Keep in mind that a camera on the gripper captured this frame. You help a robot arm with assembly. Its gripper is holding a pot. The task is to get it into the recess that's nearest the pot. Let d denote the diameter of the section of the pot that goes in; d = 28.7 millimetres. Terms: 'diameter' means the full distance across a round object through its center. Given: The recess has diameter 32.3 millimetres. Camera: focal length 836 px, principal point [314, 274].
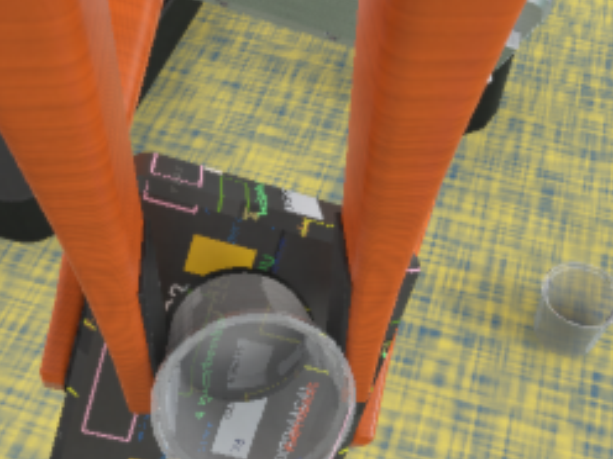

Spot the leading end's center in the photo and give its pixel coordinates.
[240, 339]
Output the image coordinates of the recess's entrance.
[239, 337]
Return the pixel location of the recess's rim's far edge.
[242, 402]
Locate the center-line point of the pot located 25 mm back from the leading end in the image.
[253, 398]
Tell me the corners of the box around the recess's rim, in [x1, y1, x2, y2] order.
[162, 267, 314, 401]
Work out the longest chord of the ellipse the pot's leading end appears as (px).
142 px
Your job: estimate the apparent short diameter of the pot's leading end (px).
127 px
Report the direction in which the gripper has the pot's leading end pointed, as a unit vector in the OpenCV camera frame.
[-0.18, -0.35, 0.92]
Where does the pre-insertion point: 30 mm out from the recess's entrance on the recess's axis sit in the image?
[243, 414]
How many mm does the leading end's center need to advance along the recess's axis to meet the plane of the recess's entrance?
6.5 mm
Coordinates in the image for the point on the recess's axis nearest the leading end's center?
[240, 351]
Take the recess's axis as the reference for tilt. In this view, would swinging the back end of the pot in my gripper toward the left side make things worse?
No
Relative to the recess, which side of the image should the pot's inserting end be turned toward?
Right
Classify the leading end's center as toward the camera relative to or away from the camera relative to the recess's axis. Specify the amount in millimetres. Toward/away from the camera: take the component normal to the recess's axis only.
toward, 2.9 mm
